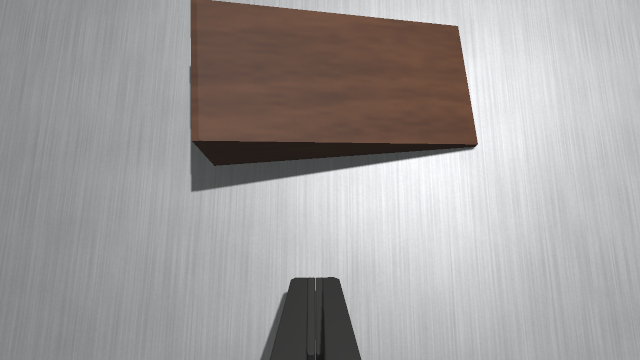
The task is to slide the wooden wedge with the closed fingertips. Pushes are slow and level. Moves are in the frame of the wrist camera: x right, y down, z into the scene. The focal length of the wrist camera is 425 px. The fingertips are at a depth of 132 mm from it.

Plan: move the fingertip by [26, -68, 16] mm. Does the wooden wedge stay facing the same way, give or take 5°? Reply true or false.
false
